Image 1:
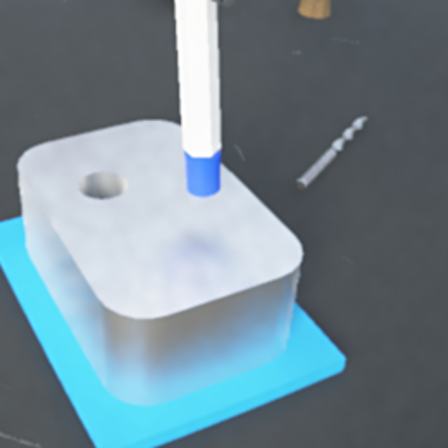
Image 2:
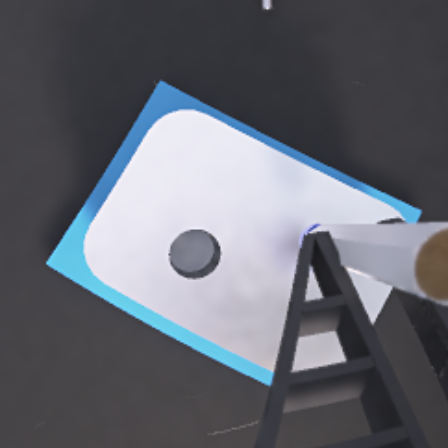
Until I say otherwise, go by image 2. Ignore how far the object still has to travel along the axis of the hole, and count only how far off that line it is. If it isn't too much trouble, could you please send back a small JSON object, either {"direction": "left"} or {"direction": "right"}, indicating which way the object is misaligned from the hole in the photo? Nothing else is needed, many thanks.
{"direction": "right"}

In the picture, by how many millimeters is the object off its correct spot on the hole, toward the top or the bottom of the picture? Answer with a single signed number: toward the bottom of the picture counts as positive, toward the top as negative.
-0.7 mm

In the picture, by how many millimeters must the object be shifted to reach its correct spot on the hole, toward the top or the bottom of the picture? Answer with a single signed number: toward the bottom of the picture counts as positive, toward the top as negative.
+0.7 mm

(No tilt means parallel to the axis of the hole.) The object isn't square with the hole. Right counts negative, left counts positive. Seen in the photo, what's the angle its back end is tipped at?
5°
